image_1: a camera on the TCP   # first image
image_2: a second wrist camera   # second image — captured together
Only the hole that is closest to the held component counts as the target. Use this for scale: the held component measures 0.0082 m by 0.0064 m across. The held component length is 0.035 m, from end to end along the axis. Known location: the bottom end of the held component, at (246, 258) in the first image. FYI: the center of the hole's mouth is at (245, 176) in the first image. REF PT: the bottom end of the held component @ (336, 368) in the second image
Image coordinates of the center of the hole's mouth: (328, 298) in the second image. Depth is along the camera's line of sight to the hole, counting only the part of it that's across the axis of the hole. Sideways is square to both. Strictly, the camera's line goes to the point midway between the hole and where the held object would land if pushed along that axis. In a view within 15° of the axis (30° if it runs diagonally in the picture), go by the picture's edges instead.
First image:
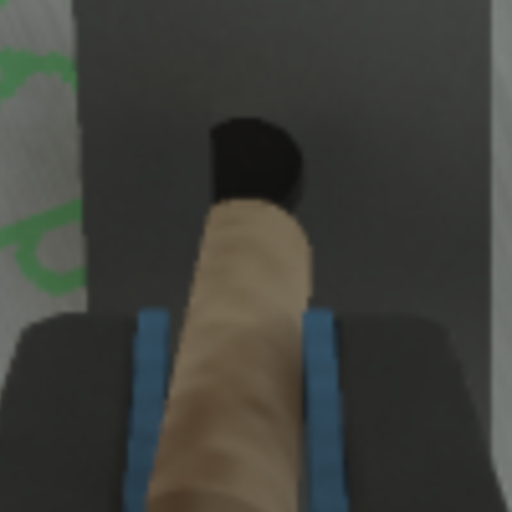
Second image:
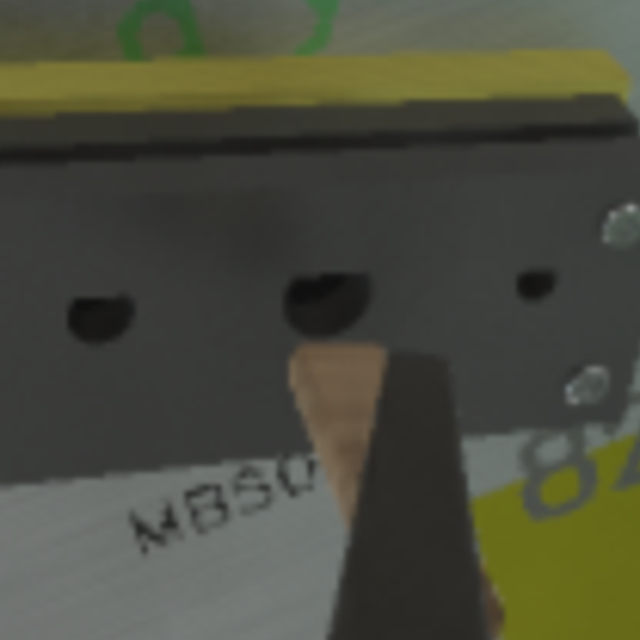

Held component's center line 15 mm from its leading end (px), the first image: (230, 364)
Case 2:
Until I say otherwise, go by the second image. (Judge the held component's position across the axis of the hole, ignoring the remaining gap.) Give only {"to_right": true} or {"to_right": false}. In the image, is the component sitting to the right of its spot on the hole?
{"to_right": false}
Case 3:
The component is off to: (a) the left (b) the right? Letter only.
a
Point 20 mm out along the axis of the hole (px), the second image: (405, 430)
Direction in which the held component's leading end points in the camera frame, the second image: [-0.26, -0.45, 0.86]
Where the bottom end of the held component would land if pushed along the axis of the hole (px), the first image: (245, 215)
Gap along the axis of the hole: 10.7 mm
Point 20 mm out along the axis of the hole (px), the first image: (247, 257)
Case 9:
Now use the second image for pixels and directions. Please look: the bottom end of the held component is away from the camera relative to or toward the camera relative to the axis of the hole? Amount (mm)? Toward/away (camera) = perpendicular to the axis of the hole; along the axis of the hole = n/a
Toward, 1.5 mm
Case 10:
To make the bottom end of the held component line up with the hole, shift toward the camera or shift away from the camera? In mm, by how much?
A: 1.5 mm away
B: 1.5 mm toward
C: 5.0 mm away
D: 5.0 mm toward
A
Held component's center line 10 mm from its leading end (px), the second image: (363, 432)
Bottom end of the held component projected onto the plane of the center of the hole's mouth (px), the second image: (298, 299)
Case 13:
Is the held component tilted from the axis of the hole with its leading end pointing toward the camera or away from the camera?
Away
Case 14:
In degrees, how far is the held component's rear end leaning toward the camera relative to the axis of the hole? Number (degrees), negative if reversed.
6.6
